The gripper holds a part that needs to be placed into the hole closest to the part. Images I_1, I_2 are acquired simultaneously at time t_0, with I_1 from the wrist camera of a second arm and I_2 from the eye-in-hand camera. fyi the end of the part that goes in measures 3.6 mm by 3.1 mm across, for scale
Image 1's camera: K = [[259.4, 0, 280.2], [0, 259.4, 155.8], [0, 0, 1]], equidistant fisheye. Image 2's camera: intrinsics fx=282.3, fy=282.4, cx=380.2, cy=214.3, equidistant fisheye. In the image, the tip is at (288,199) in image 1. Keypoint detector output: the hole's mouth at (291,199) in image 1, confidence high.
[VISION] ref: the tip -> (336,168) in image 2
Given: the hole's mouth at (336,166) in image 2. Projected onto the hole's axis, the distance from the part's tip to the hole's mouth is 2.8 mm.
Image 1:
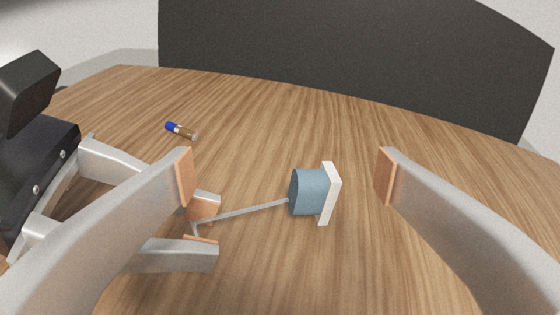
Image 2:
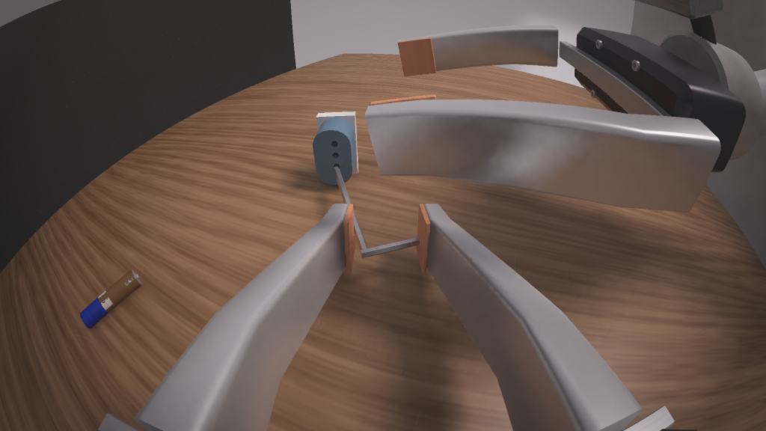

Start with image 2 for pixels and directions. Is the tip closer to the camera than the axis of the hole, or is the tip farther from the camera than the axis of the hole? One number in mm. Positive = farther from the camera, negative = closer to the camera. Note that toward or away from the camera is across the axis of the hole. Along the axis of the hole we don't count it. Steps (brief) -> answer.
Image 2: tip at (336,168), hole at (336,166)
Image 1: tip at (288,199), hole at (291,199)
Let g be the gap along the axis, d the offset away from image 2's camera, and s the offset to the right in image 2
s ≈ -0.1 mm
In image 2 it looks 1.4 mm out along the axis: 0.51 g + 0.86 d = 1.4
In image 1 it looks 2.7 mm out along the axis: 0.97 g + 0.2 d - 0.11 s = 2.7
Solving: g = 2.8 mm, d = 0.0 mm
=> 0.0

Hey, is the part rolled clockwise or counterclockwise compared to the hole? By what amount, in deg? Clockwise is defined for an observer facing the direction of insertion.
Can't tell exactly from this view: probably between 31° clockwise and 15° counterclockwise. A closer look or another angle would help.

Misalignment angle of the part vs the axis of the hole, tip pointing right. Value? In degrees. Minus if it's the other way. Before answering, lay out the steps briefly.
Tip at (336,168)
50 mm back along its center line: (354,223)
If it were straight, that would be at (322,224)
The difference has a component of 31.6 px right
At about 2.18 px/mm, that's 31.6 / 2.18 = 14.5 mm
Its tail end leans asin(14.5 / 50) = 17° that way, so its tip points left
=> -17
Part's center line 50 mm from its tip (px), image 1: (220,216)
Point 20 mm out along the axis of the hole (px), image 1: (264,200)
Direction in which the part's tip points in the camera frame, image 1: [0.90, -0.17, 0.40]
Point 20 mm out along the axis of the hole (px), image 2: (332,184)
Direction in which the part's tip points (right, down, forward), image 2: [-0.29, -0.63, 0.72]
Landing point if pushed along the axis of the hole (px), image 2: (336,166)
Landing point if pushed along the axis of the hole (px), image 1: (291,199)
